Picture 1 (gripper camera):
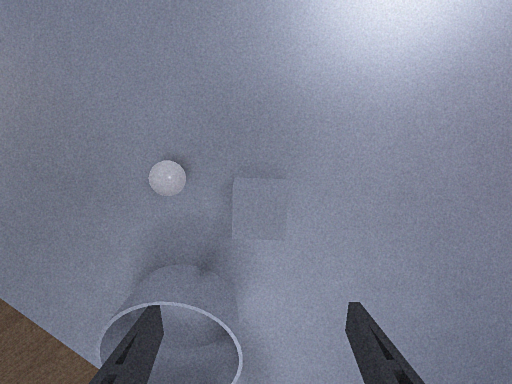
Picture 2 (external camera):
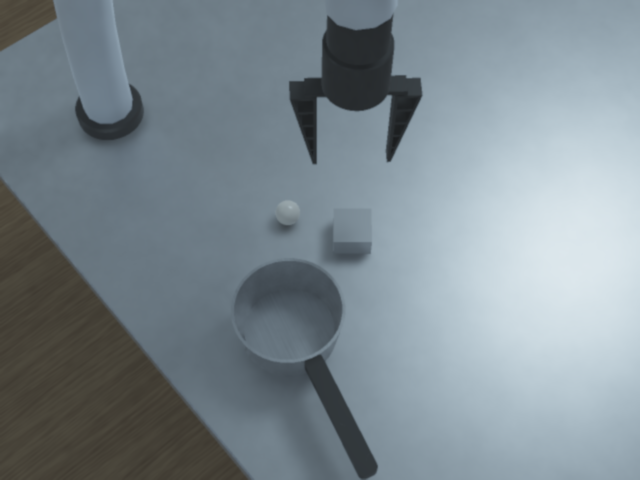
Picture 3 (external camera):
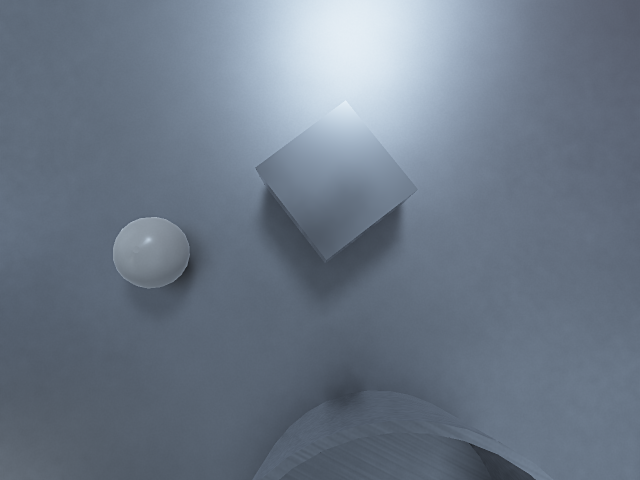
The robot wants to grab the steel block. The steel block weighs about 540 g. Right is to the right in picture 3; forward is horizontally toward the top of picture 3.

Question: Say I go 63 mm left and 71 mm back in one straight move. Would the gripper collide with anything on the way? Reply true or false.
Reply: false
